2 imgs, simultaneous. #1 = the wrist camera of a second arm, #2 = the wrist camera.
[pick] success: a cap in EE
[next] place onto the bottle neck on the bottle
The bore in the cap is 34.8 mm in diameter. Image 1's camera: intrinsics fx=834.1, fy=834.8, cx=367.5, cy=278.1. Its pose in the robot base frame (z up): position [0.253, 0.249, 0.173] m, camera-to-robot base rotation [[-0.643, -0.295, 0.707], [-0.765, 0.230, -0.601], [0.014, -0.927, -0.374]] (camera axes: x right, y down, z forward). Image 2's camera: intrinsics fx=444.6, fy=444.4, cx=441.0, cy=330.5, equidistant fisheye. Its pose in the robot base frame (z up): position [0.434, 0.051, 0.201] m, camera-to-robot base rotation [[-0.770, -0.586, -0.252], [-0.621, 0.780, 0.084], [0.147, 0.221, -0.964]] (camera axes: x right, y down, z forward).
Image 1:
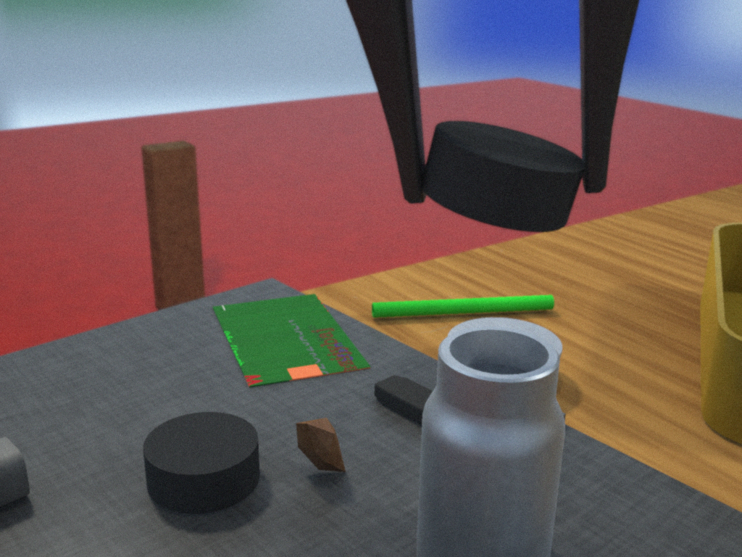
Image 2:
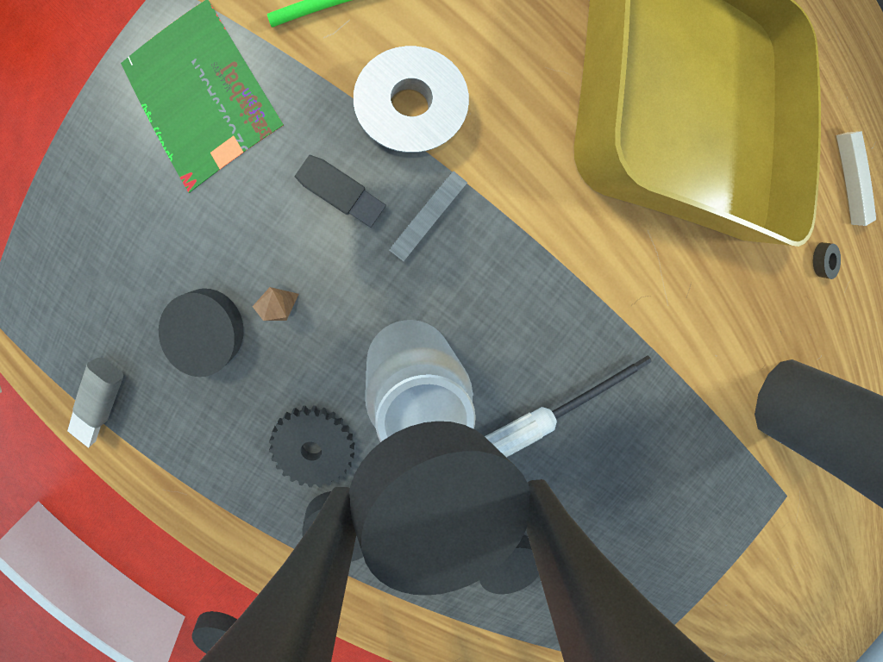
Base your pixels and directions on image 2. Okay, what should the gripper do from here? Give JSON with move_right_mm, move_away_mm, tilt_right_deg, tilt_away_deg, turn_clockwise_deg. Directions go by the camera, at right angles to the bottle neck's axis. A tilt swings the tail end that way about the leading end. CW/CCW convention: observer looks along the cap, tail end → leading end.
{"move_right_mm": 4.2, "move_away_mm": 1.5, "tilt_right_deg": -11, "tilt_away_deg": -2, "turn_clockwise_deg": 0}

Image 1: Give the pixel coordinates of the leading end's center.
(493, 202)

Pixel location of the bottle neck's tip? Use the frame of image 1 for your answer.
(498, 350)

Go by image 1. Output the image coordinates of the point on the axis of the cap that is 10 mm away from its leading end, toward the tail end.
(504, 165)

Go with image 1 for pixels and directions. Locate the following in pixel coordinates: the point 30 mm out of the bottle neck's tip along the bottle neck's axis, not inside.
(507, 247)

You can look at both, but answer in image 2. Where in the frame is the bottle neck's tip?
(426, 423)

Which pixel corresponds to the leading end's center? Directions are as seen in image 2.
(428, 493)

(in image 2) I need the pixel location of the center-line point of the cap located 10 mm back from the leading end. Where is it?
(442, 516)

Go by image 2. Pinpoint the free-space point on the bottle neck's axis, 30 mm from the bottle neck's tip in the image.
(439, 469)

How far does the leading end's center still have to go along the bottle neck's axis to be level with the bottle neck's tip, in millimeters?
41.8 mm

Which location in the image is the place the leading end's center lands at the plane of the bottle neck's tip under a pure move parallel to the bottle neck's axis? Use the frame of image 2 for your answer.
(412, 422)

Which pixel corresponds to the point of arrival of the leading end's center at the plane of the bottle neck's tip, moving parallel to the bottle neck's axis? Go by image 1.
(482, 348)

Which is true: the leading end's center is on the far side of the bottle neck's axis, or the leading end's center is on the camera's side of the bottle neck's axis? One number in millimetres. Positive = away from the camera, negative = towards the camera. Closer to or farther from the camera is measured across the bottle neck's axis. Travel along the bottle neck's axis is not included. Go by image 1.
0.8
